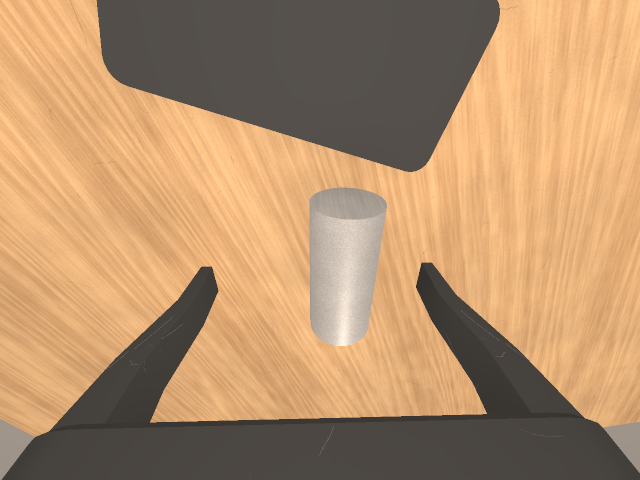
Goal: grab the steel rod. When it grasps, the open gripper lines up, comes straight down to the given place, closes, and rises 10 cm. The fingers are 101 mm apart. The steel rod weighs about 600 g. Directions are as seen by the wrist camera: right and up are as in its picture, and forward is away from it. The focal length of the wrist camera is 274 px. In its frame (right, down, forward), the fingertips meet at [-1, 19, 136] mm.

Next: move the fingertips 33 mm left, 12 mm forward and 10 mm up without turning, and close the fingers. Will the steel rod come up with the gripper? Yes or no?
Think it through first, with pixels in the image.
Open fingertips: [162, 257] and [349, 254]
Their height above the table: 11 mm
Way in: a finger hits the steel rod at [356, 269].
Answer: No
